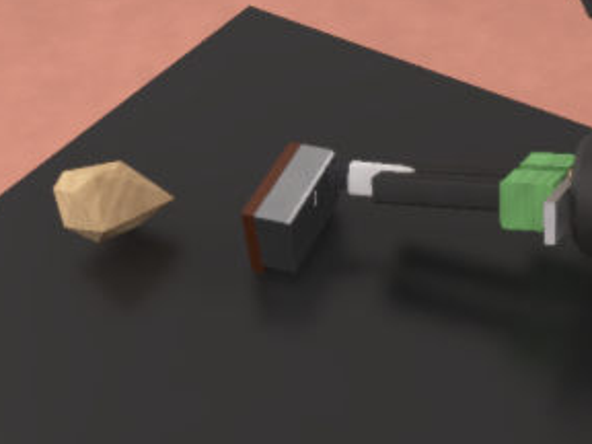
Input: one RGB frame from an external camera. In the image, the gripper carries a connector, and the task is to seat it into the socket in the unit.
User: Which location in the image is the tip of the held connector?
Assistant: x=328, y=175
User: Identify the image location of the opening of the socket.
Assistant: x=317, y=199
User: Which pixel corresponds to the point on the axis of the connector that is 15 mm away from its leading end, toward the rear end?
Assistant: x=356, y=178
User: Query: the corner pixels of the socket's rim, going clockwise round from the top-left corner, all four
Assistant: x=317, y=187, x=320, y=205, x=316, y=211, x=313, y=193
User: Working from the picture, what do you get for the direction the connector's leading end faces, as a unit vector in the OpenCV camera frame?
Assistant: [-0.98, -0.09, 0.18]
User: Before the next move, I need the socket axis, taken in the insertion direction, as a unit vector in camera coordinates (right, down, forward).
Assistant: [-0.96, -0.18, 0.22]
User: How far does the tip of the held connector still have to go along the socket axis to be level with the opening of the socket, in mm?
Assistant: 0.7 mm
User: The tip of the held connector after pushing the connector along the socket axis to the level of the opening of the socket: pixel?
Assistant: x=327, y=174
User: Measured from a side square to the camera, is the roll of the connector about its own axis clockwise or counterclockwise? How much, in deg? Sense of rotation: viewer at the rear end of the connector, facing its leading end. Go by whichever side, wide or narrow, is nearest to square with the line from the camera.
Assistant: Hard to tell from this view: somewhere between 16.0 deg clockwise and 25.0 deg counterclockwise. A closer look or another angle would help.
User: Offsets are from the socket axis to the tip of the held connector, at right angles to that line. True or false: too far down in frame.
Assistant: False
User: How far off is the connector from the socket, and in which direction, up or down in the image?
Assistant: 13.1 mm up
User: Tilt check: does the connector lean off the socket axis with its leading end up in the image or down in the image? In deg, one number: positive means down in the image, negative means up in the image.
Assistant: 5.4
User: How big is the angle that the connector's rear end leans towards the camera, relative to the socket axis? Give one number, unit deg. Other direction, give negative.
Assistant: -2.1
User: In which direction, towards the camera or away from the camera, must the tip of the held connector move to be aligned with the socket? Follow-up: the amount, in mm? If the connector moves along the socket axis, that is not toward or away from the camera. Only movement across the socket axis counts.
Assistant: Hard to tell from this view: probably between 12.0 mm towards and 0.0 mm. I'd look again from closer, or from another side.
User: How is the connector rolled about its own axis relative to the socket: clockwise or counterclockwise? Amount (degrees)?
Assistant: Hard to tell from this view: probably between 43.0 deg clockwise and 3.0 deg clockwise. A closer look or another angle would help.
